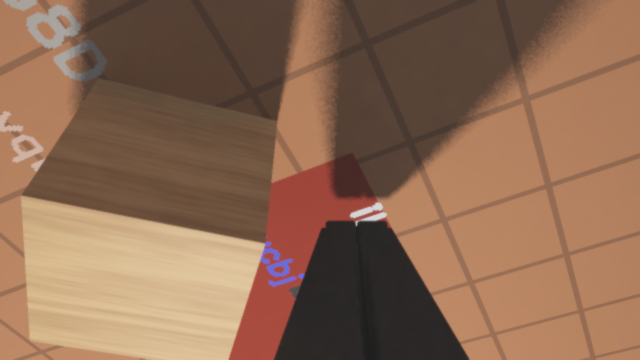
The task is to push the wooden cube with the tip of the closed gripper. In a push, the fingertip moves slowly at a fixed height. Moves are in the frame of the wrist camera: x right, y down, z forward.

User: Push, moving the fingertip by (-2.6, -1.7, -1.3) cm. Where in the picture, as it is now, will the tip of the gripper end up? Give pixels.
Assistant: (237, 174)

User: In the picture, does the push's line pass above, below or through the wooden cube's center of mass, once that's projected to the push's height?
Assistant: Above it

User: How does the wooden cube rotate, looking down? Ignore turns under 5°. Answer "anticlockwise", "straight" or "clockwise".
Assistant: anticlockwise

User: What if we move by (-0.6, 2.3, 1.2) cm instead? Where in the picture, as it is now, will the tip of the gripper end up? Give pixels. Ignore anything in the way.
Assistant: (327, 327)

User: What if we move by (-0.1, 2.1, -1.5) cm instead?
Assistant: (354, 352)
